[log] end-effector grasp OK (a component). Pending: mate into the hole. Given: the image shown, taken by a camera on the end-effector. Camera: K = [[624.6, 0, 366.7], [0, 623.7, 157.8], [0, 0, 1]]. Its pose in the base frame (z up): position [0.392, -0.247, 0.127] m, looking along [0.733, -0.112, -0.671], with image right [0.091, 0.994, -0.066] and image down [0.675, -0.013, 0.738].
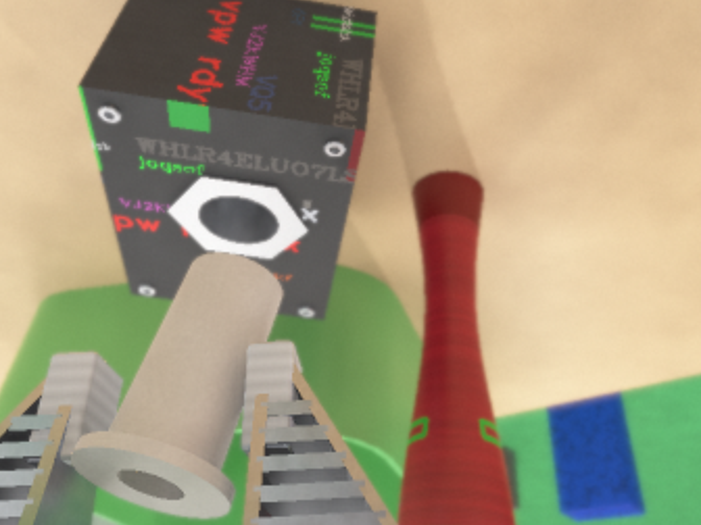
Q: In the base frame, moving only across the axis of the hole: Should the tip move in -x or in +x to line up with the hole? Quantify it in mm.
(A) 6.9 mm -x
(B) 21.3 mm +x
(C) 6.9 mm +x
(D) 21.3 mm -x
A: B

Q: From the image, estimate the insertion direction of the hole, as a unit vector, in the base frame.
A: [0.00, 0.00, -1.00]

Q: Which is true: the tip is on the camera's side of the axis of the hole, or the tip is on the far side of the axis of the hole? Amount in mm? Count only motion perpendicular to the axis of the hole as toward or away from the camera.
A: Camera's side, 23.9 mm

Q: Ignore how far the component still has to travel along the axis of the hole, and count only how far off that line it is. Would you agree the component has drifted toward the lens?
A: Yes

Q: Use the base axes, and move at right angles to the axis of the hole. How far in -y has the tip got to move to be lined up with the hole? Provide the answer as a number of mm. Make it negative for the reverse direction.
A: 11.1

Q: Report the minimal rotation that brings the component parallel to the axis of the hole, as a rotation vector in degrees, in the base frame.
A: [-7, 5, 0]
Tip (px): (236, 283)
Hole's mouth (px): (238, 221)
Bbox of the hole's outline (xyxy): [197, 195, 279, 244]
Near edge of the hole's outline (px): (244, 197)
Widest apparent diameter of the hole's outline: 83 px
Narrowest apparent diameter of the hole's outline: 47 px
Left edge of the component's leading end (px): (190, 267)
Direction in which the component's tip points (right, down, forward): [0.19, -0.67, 0.72]
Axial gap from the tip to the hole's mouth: 29.5 mm
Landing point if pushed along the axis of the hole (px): (265, 159)
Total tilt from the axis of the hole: 9°
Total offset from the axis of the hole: 24.0 mm
